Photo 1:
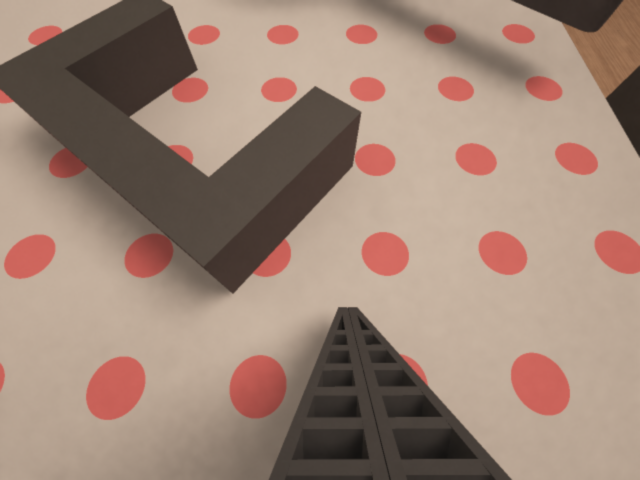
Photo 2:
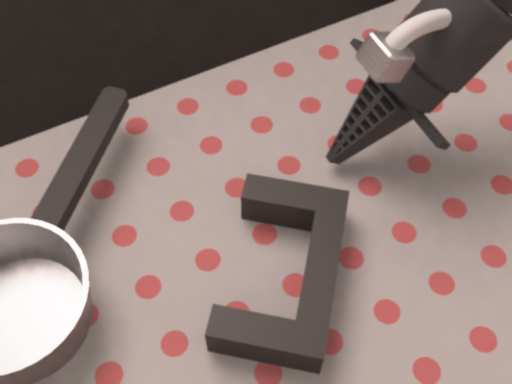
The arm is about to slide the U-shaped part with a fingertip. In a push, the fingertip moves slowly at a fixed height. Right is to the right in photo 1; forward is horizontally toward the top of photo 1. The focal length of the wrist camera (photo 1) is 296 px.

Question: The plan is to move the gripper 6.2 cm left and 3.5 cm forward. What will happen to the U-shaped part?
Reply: It slides, and turns clockwise by about 10° (seen from above).

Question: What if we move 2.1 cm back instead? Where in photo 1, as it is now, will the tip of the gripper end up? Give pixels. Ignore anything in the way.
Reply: (349, 389)
